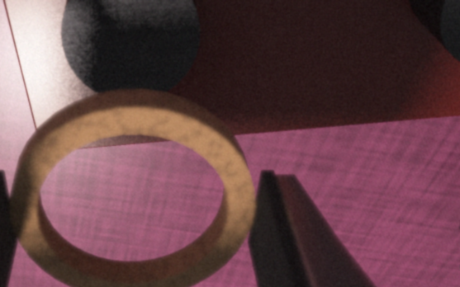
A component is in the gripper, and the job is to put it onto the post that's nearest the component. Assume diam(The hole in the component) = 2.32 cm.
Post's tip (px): [130, 38]
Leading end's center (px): [132, 195]
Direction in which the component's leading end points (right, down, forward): [-0.02, -0.68, 0.73]
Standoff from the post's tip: 31.9 mm
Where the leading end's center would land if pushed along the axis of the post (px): [132, 78]
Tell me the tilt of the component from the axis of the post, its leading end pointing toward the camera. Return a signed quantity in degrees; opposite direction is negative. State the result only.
0
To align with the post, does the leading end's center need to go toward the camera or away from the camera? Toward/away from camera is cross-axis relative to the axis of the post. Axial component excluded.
Toward
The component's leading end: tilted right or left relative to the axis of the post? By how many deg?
Left, 1 degree
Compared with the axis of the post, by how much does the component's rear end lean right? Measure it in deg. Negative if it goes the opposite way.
1
